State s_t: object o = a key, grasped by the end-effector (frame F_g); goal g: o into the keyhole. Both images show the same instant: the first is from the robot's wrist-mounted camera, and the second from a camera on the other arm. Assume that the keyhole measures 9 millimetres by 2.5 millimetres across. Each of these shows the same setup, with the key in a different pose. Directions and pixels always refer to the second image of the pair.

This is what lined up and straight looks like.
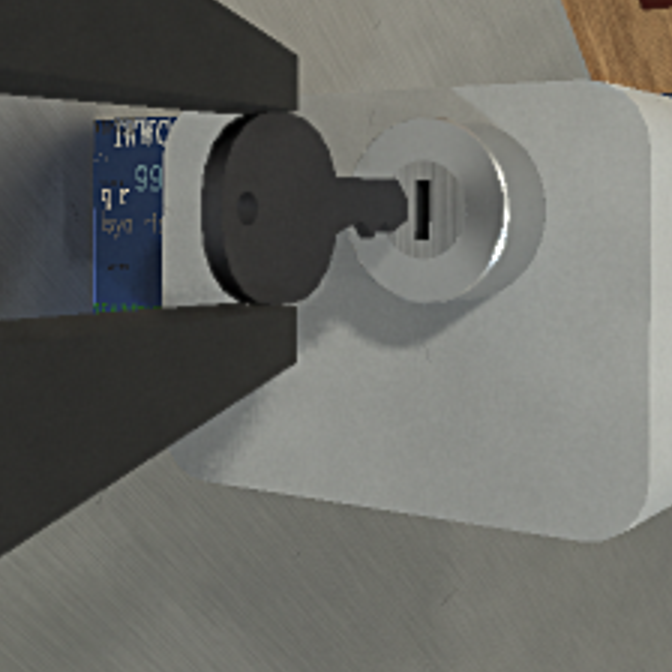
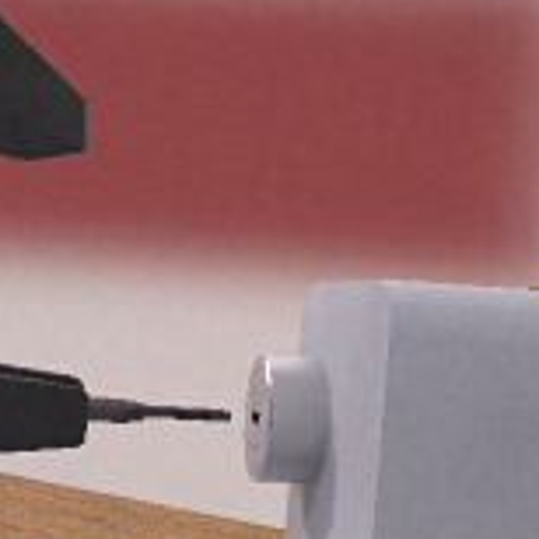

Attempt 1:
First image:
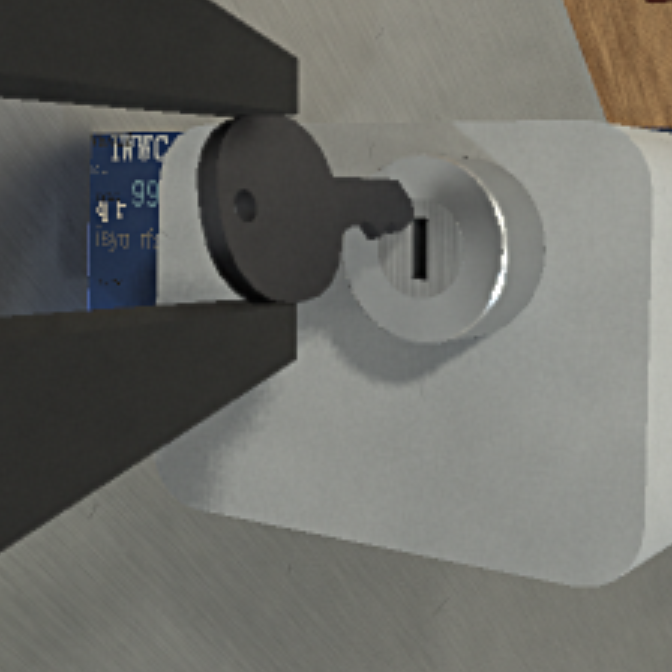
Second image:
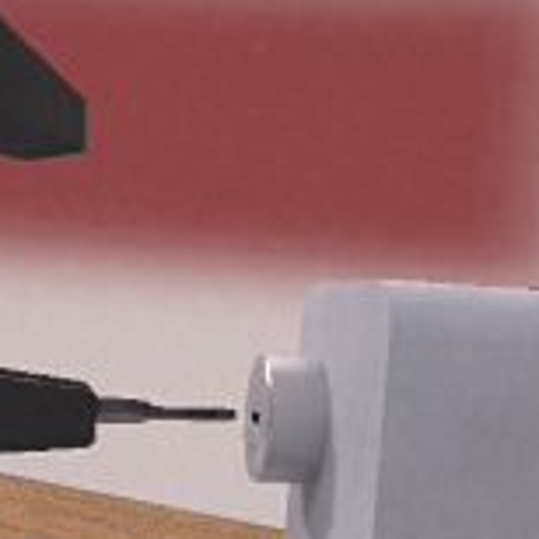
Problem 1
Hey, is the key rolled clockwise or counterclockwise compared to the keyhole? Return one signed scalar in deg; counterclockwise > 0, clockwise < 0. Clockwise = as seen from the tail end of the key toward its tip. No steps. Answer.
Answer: +12
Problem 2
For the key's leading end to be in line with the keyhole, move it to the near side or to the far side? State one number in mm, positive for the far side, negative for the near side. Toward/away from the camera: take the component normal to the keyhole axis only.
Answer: -5.5
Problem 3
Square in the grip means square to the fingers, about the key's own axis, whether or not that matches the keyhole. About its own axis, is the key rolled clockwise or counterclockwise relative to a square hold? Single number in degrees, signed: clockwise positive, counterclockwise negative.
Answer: -11
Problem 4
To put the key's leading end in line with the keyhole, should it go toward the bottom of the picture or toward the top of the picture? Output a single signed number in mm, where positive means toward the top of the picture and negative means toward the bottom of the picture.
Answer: -0.3

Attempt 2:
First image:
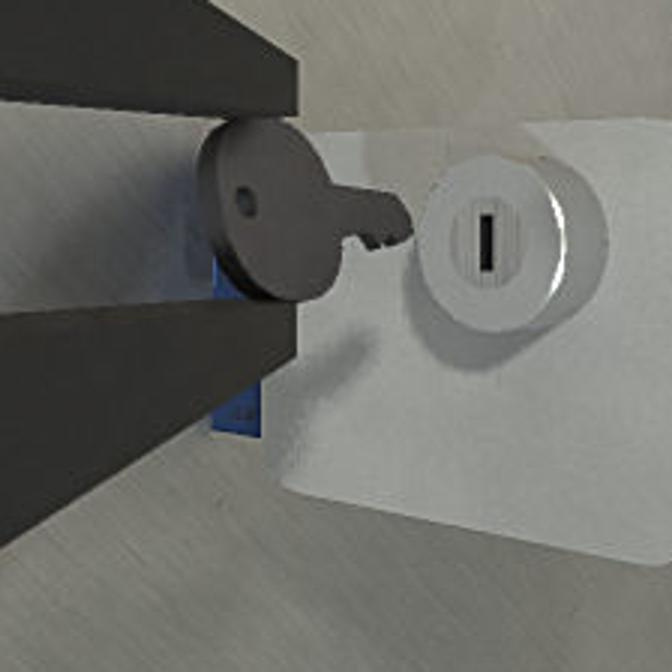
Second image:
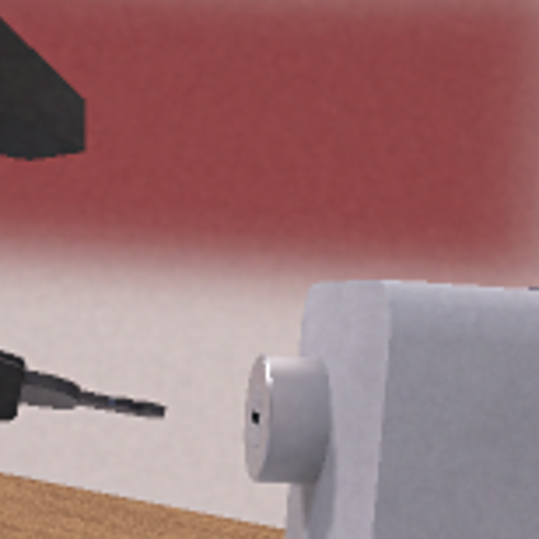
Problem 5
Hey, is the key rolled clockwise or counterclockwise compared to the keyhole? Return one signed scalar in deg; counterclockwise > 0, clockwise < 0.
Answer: +16
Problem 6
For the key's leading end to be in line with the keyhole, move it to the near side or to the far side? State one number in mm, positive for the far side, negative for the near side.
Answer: -2.7
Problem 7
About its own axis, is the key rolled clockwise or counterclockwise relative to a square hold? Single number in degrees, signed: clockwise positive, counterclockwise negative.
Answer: -16
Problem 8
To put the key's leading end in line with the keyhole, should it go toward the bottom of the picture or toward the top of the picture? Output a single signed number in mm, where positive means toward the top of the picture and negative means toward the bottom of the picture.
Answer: -0.1

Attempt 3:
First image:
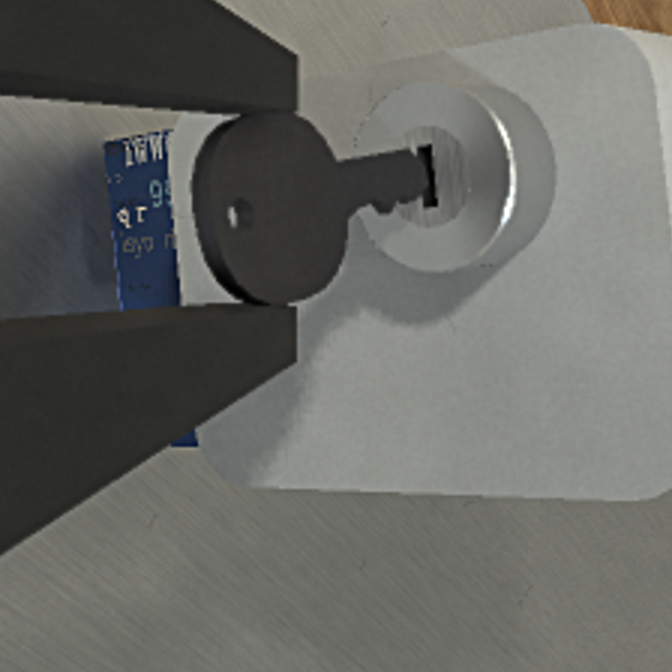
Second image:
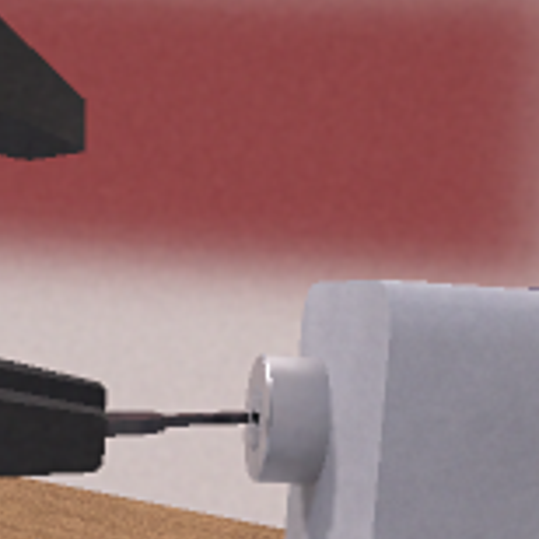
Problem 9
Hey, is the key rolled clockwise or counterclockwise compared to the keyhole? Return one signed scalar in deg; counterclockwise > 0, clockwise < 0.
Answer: +1
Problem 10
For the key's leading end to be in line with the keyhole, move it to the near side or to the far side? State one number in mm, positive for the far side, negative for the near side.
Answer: 0.0
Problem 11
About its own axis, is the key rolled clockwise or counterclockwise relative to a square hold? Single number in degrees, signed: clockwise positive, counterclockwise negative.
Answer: -7
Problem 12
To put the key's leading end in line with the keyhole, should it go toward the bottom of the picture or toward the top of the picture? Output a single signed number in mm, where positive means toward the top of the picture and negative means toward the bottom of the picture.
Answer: 0.0

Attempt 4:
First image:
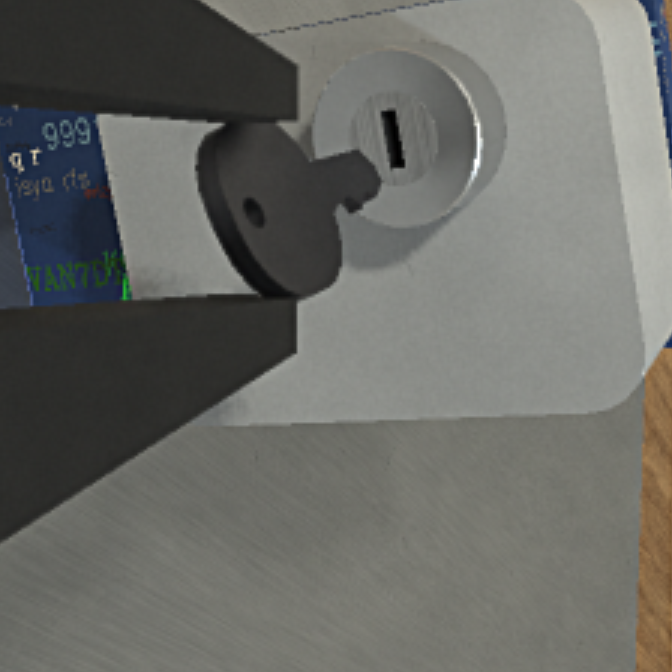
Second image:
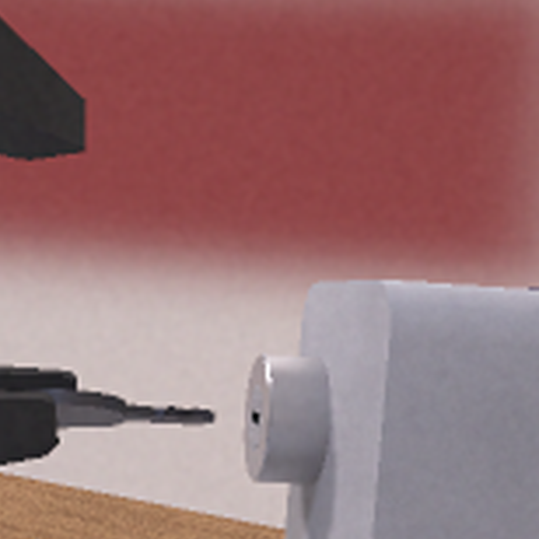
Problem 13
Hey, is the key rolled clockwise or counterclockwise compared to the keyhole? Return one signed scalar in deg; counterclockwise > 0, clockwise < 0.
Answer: +17
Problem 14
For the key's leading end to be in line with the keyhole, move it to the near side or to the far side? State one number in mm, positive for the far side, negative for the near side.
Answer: +4.1
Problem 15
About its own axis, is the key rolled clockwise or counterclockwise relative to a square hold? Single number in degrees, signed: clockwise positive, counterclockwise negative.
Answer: -23
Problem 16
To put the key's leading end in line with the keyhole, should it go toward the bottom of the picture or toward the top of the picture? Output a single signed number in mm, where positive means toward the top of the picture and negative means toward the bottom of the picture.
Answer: +0.4
